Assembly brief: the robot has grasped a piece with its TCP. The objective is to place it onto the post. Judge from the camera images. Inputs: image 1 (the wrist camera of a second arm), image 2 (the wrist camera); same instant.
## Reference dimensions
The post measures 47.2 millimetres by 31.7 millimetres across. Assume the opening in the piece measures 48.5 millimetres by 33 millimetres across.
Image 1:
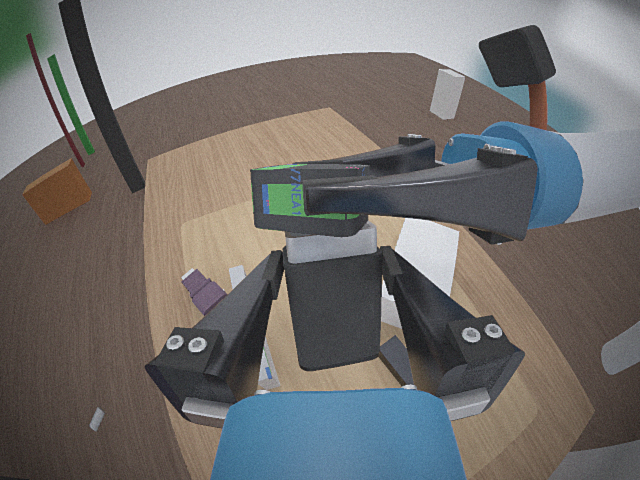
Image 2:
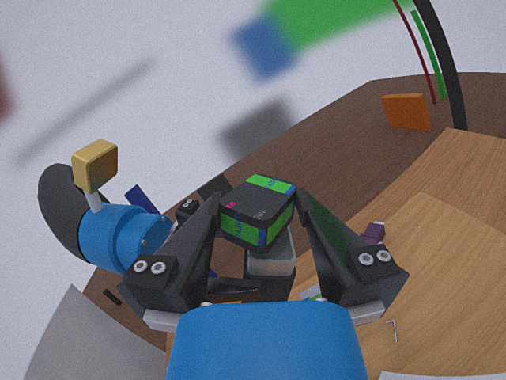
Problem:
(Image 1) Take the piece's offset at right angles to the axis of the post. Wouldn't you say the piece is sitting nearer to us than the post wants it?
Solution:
Yes
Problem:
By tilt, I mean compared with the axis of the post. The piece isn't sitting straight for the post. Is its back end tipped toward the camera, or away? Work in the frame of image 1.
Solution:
Toward
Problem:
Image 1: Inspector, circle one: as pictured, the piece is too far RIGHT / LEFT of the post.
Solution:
Left
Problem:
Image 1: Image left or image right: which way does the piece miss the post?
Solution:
Image left
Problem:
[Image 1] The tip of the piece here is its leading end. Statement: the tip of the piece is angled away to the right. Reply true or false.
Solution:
false
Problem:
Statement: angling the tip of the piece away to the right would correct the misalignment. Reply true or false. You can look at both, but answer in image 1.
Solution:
true
